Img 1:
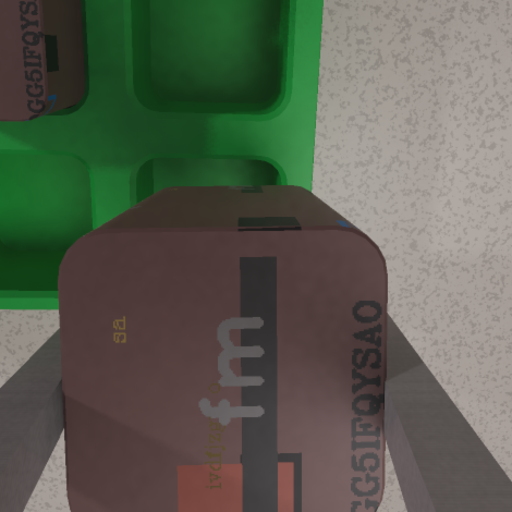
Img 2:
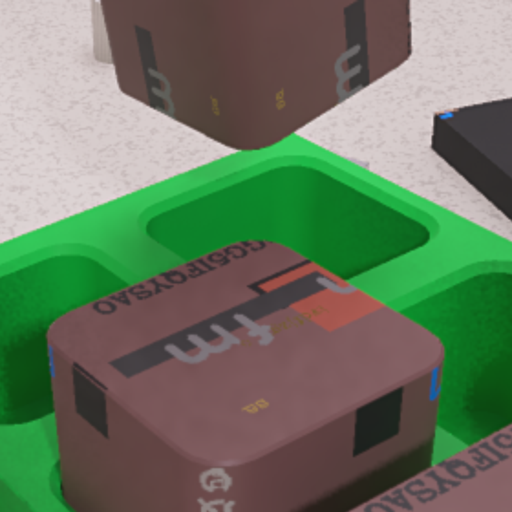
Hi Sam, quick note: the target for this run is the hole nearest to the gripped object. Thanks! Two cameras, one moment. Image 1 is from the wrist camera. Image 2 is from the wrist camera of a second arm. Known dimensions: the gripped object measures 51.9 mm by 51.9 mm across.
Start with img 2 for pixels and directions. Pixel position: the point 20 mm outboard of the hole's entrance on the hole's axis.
(287, 146)

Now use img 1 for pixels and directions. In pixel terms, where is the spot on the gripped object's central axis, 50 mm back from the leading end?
(229, 332)

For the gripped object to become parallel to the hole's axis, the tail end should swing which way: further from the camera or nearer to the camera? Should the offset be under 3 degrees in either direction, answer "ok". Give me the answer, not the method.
Further

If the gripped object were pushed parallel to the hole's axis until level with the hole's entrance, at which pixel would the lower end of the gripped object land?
(234, 230)

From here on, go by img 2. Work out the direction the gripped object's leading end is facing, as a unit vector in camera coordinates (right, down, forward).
[0.21, 0.70, 0.68]

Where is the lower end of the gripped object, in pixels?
(261, 68)

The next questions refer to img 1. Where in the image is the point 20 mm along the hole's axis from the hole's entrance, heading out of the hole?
(205, 250)

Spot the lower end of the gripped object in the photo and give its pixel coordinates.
(234, 270)

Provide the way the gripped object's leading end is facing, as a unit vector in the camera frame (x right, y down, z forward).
[-0.03, -0.09, 1.00]

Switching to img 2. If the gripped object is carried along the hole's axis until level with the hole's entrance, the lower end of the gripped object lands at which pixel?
(259, 208)

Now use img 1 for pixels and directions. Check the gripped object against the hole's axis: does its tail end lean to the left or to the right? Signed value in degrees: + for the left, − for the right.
2

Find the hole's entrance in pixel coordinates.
(208, 229)

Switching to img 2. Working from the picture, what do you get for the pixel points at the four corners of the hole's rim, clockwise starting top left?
(131, 217), (297, 152), (447, 228), (270, 308)

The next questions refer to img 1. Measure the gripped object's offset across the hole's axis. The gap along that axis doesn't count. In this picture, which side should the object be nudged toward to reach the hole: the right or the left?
It should be nudged toward the left.

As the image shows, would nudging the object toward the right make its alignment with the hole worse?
Yes

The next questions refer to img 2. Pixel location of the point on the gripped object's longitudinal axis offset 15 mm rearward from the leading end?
(253, 8)

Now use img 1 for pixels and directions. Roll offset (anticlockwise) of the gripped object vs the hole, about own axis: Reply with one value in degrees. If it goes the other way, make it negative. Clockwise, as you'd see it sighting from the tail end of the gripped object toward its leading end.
2

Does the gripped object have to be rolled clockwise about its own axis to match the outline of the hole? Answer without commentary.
Yes

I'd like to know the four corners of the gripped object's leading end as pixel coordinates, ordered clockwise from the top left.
(147, 188), (317, 186), (317, 350), (152, 353)

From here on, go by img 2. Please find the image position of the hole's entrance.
(285, 223)

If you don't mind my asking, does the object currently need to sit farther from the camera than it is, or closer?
closer

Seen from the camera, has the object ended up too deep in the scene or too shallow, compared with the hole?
Too deep
